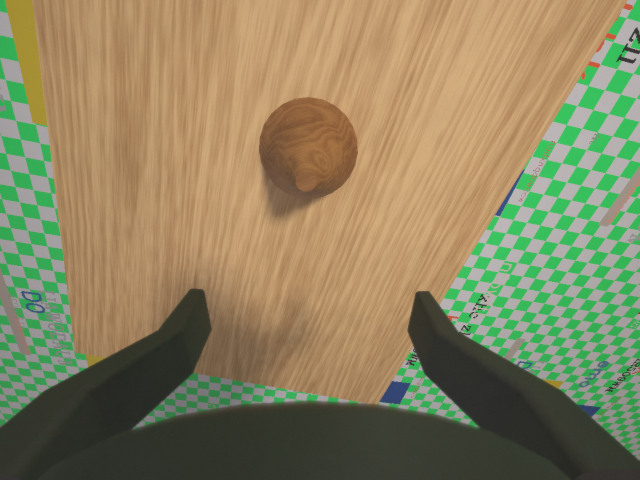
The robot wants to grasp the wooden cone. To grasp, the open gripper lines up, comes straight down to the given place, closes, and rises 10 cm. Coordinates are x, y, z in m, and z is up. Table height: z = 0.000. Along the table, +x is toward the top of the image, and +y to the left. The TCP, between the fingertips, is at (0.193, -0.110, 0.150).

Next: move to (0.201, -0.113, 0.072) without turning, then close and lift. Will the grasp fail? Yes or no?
Yes

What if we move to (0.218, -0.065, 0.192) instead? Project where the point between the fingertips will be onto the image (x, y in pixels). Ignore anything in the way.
(32, 372)

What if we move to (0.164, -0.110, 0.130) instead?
(312, 331)

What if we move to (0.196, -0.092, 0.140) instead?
(260, 287)

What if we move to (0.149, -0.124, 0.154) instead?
(348, 405)

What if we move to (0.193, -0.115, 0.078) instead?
(320, 222)

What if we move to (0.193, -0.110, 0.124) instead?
(311, 268)

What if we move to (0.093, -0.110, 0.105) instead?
(313, 385)
